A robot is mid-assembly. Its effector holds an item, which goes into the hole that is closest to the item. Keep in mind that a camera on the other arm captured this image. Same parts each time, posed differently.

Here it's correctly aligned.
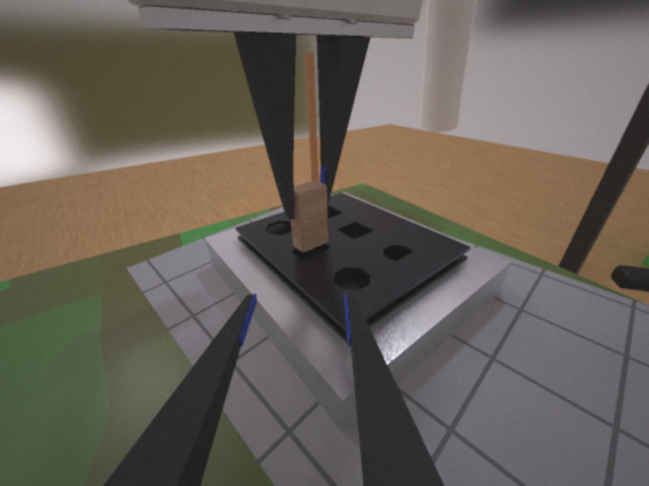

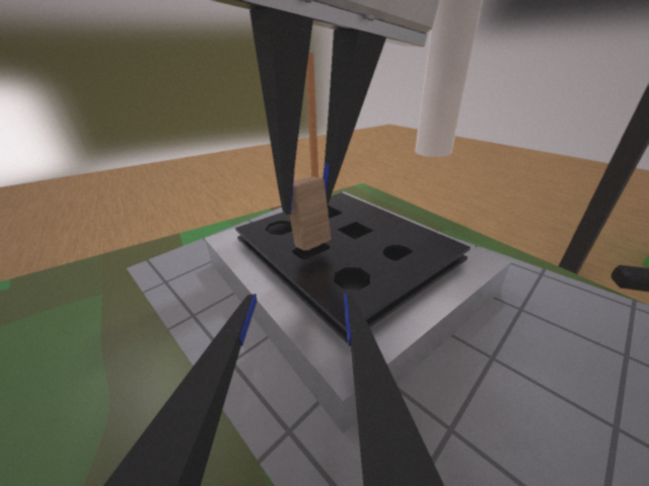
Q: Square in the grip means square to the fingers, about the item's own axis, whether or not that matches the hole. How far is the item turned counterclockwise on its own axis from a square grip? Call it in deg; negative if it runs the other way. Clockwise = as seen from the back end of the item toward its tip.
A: -0.3
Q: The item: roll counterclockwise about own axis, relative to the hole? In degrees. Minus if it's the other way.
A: 0.7
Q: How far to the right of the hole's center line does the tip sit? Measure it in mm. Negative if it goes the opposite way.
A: 1.6
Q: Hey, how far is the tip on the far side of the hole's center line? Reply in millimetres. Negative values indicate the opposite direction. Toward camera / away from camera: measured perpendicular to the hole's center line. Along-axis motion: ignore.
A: -6.7
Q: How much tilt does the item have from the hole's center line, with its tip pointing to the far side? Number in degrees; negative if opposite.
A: -7.9
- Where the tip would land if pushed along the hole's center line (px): (314, 254)

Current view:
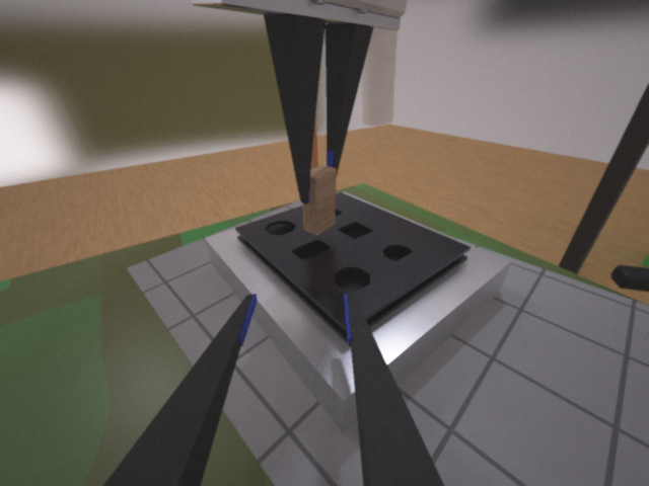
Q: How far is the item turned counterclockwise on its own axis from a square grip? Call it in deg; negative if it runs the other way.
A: 0.0
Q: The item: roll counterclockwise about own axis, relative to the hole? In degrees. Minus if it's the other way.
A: 15.0
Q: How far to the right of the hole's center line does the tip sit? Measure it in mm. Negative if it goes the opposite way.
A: 6.4
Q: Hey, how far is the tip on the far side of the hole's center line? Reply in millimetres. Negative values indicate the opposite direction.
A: 12.0
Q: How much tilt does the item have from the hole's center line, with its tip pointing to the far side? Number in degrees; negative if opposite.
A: 1.8
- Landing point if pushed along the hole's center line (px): (320, 239)

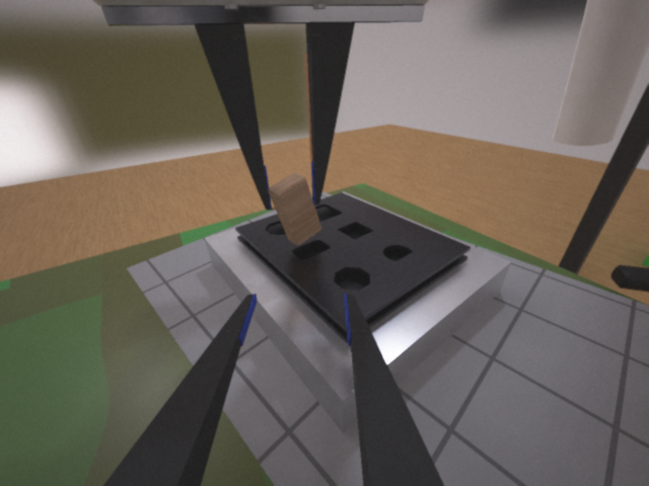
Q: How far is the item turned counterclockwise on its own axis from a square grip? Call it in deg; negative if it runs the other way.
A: 28.2
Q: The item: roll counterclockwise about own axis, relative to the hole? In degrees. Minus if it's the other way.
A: 0.2
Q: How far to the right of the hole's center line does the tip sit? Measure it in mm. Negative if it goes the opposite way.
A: -3.3
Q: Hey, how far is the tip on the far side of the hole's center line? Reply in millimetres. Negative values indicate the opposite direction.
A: 4.8
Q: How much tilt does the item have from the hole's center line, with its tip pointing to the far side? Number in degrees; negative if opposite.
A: 9.0
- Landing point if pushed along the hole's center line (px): (306, 245)

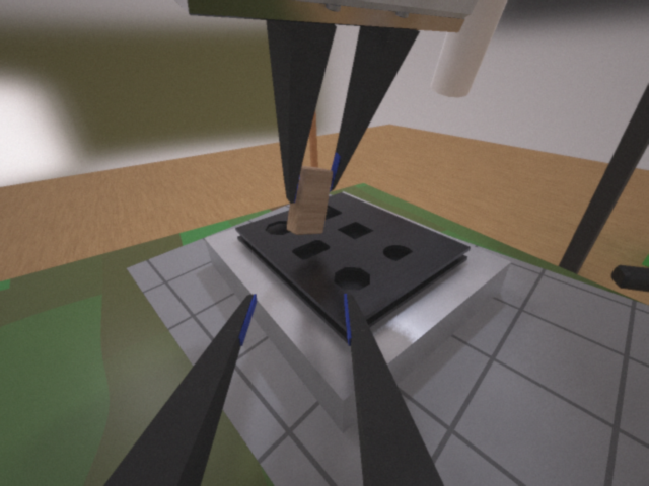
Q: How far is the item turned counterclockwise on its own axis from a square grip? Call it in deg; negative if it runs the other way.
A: 0.7
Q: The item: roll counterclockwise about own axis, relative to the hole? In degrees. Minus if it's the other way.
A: -0.8
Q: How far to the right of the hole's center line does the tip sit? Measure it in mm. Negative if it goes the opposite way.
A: -3.3
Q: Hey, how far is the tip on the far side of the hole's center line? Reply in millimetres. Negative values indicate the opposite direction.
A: -2.0
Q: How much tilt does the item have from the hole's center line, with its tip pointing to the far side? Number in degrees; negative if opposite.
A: -13.4
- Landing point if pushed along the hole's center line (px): (306, 251)
